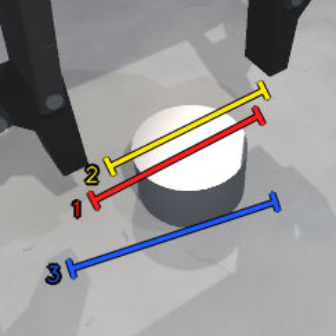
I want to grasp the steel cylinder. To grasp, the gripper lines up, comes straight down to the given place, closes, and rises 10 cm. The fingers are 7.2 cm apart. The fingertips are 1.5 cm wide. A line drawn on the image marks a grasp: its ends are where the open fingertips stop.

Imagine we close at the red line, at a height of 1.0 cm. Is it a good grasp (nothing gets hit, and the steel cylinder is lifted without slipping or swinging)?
Yes
